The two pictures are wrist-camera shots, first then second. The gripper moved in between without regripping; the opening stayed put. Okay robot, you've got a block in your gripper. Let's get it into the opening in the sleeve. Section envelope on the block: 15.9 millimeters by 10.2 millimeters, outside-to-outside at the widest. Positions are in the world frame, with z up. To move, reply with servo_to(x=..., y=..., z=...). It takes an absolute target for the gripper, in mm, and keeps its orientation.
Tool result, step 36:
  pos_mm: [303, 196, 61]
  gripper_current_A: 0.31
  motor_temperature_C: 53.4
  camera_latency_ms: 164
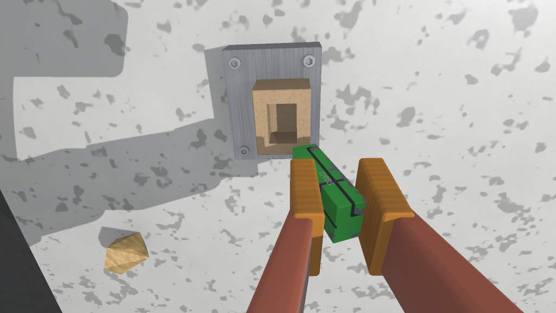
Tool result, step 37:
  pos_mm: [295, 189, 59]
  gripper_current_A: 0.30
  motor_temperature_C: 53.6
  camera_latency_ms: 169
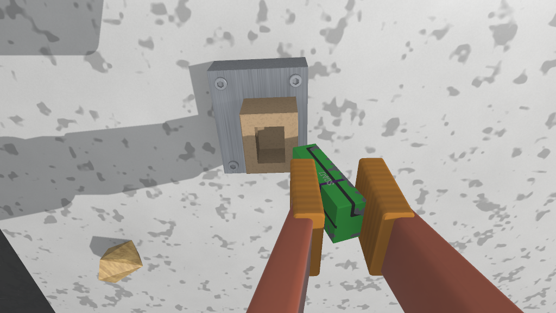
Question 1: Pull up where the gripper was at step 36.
[303, 196, 61]

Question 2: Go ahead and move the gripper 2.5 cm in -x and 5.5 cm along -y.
servo_to(x=270, y=134, z=59)

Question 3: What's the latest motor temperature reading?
53.6 C
